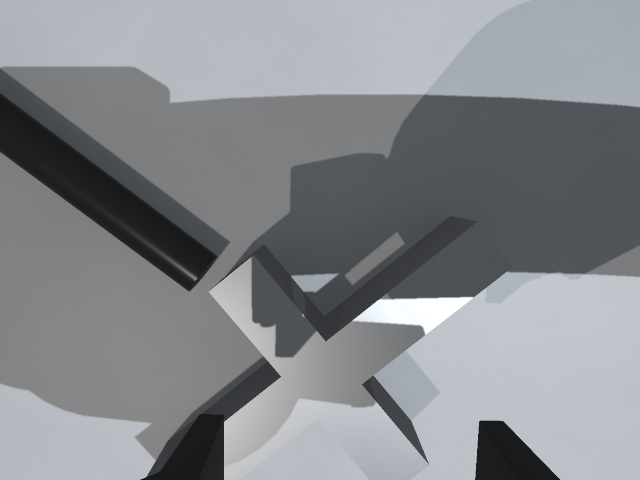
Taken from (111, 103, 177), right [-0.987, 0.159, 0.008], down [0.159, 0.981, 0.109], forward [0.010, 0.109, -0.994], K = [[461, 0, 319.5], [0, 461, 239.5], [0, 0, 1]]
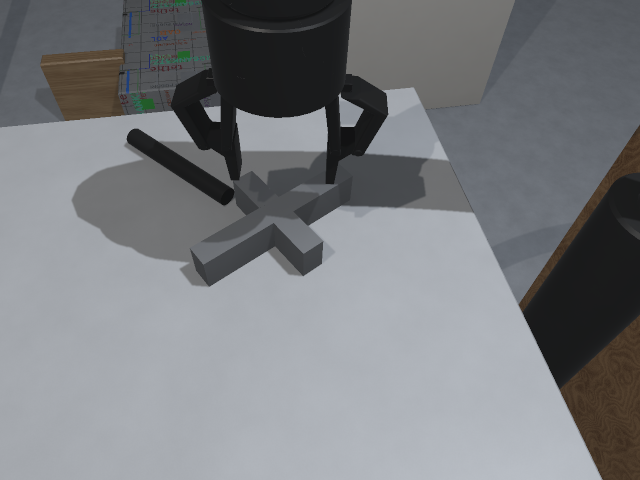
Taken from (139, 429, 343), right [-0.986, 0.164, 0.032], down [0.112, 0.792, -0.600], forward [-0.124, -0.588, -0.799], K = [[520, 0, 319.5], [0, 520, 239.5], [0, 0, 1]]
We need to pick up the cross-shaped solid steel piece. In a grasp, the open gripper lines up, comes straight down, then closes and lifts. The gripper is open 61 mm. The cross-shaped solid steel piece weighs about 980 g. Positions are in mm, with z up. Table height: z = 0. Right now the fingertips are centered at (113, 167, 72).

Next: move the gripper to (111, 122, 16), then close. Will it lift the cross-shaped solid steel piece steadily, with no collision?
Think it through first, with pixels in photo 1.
Open fingertips: (237, 241) and (411, 246)
Their height above the table: 16 mm
Way in: a finger hits the cross-shaped solid steel piece at (420, 280).
Answer: No.

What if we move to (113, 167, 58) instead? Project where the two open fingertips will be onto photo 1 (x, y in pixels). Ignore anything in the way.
(234, 423) and (458, 428)

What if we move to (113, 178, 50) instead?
(246, 443) and (454, 447)

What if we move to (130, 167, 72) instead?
(151, 463) and (404, 468)

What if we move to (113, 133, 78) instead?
(190, 323) and (467, 330)

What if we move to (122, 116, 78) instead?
(135, 256) and (417, 264)

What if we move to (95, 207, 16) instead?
(322, 460) and (486, 463)

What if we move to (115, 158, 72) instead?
(209, 417) and (463, 423)
